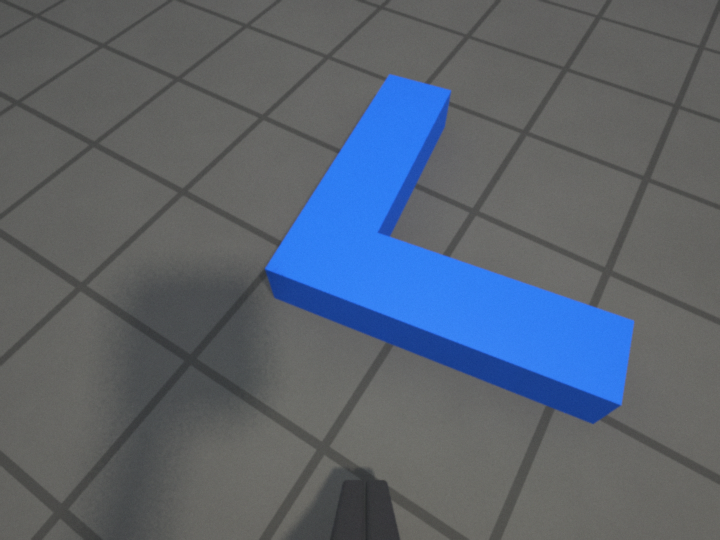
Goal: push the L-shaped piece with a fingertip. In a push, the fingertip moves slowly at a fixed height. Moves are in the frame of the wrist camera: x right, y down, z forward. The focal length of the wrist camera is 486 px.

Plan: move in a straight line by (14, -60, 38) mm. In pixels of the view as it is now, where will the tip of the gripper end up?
(407, 252)

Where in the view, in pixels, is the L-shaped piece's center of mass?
(412, 239)

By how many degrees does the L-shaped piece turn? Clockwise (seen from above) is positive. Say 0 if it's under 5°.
0

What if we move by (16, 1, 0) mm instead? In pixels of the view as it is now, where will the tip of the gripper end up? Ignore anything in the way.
(431, 500)

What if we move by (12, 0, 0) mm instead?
(412, 497)

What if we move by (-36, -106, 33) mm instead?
(249, 104)

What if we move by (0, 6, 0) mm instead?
(365, 520)

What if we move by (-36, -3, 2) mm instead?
(217, 481)
